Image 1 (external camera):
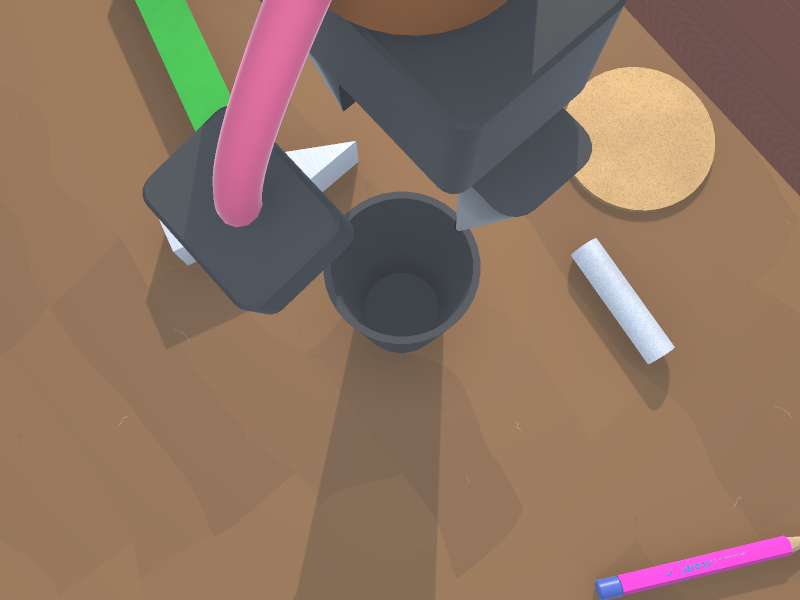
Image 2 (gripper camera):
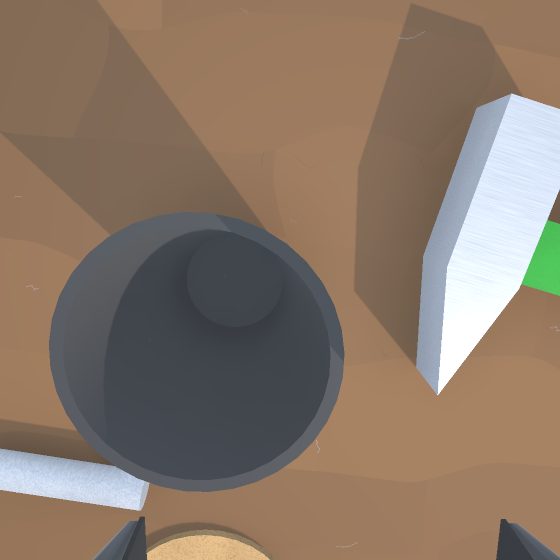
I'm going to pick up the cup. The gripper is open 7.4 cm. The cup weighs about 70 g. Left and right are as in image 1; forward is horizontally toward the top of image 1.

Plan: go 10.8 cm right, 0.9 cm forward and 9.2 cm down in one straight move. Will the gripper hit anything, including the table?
No.
